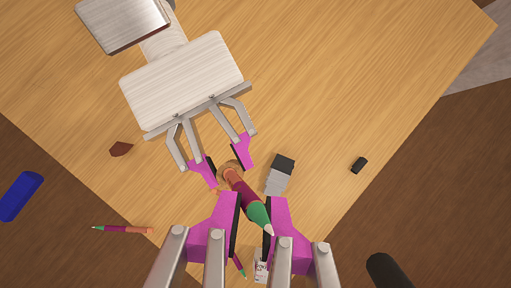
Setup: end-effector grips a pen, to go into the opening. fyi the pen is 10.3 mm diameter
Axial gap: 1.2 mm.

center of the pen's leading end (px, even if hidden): (229, 173)
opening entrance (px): (229, 175)
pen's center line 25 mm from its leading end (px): (234, 180)
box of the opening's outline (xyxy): [222, 168, 236, 182]
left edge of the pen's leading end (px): (224, 174)
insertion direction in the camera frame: [-0.01, 0.00, 1.00]
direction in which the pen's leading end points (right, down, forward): [-0.24, -0.07, 0.97]
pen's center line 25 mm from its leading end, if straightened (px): (225, 178)
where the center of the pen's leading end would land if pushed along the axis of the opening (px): (229, 173)
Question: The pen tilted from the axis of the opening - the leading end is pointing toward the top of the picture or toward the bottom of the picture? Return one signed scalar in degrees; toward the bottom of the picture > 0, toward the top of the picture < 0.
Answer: -4.0
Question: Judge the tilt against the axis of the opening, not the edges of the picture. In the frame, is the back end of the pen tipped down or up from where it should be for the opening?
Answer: down
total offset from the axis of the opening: 2 mm
